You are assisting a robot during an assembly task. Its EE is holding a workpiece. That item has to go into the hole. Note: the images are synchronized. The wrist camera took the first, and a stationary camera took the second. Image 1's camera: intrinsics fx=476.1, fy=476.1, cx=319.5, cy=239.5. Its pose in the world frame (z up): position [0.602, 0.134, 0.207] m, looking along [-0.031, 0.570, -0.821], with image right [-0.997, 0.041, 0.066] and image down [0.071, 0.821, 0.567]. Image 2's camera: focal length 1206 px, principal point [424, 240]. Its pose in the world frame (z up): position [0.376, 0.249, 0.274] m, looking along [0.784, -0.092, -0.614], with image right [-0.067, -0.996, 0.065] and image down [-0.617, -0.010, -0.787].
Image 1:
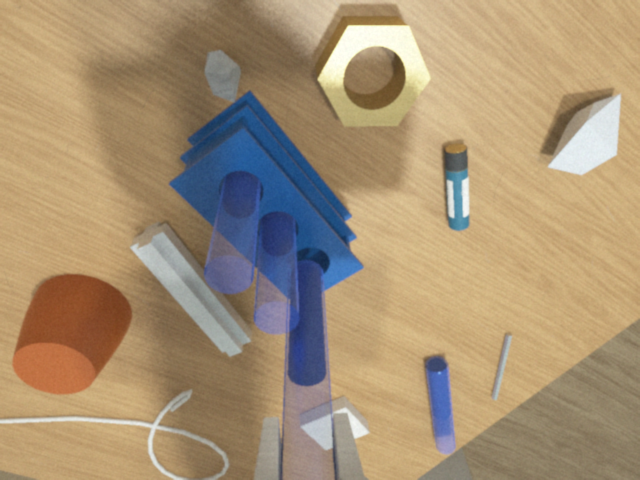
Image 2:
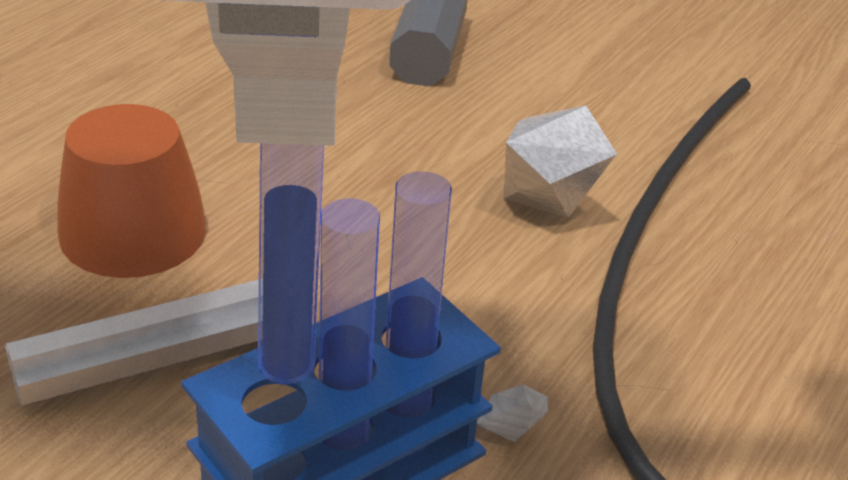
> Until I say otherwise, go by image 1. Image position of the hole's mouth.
[310, 263]
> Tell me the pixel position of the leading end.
[305, 273]
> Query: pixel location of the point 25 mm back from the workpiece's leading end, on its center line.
[306, 314]
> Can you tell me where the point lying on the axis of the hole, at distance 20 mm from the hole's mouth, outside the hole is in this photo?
[312, 294]
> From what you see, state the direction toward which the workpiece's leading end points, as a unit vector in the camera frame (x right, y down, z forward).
[-0.03, -0.55, 0.84]
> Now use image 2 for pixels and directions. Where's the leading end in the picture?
[286, 367]
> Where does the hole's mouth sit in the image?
[274, 401]
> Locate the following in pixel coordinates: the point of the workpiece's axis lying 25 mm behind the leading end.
[288, 291]
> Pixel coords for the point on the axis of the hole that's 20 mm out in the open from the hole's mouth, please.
[273, 345]
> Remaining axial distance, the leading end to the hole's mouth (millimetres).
10.2 mm
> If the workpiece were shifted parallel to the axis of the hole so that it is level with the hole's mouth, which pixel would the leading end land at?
[286, 394]
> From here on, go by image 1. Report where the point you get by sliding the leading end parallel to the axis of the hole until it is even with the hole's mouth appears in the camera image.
[304, 258]
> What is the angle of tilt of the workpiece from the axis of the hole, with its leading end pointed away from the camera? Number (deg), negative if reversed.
1
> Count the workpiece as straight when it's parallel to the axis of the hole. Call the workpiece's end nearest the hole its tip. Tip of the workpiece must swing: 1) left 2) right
1
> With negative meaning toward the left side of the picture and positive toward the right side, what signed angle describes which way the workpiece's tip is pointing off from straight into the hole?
+2°
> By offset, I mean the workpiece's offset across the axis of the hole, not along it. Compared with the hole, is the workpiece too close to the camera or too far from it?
Too close
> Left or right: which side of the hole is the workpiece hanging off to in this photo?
left
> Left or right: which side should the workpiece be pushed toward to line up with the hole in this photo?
right
